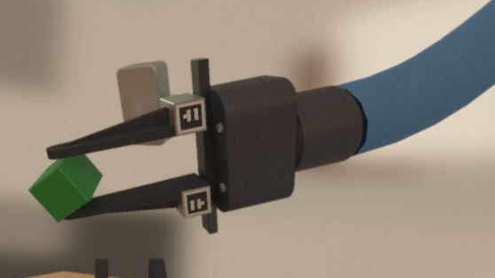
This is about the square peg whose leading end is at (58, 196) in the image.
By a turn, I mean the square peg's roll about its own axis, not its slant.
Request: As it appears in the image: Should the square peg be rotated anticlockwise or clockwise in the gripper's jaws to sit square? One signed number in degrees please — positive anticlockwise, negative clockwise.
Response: -30.2
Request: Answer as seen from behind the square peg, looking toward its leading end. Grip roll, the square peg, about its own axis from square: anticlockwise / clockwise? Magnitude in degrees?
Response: 30.2° clockwise
